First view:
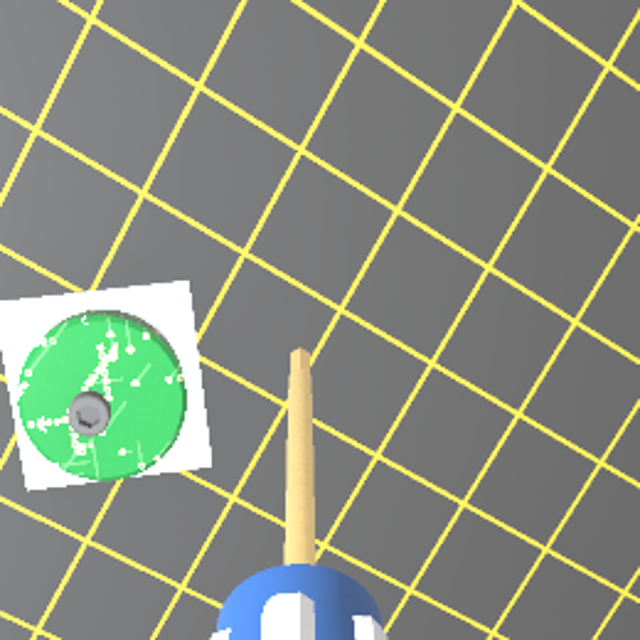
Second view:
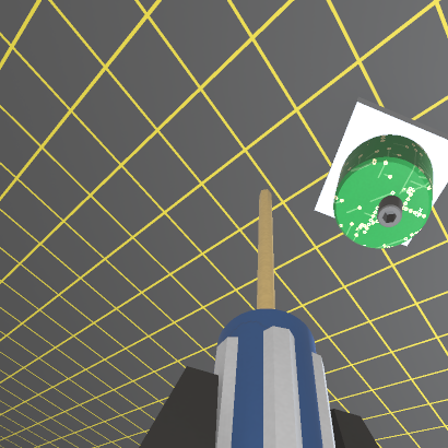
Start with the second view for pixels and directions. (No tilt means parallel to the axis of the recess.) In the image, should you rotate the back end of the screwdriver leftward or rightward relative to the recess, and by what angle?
Leftward, 10.9°
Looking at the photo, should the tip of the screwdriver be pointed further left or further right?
It should be pointed further right.
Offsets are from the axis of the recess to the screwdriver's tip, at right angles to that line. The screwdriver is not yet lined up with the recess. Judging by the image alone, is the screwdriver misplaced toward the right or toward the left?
Toward the left
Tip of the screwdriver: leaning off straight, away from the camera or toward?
Away
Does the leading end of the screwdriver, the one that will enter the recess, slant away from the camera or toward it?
away
